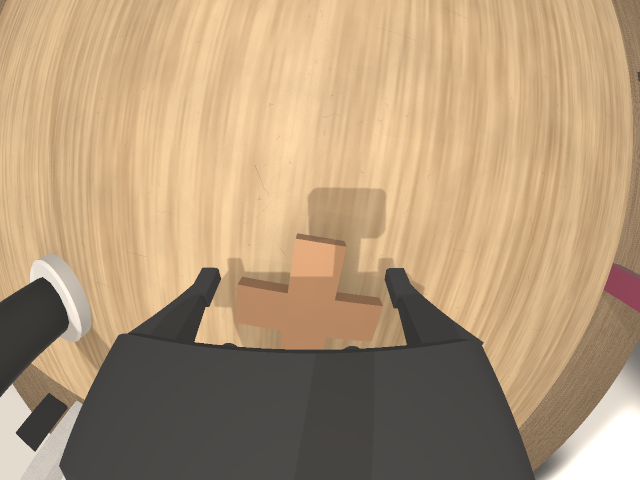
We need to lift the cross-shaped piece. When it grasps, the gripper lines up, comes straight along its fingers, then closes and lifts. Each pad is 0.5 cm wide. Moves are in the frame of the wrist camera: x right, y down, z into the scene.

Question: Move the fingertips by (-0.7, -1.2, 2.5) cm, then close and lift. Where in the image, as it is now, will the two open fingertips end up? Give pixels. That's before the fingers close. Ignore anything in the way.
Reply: (224, 248) and (363, 248)

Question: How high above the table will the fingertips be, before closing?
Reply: 0.3 cm

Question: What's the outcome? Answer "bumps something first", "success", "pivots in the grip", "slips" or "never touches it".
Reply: success

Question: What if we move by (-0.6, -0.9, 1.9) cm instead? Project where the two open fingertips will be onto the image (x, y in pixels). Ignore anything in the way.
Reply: (222, 254) and (366, 254)

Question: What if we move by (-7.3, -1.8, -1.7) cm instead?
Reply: (98, 239) and (228, 238)

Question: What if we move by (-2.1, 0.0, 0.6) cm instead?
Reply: (189, 270) and (342, 273)
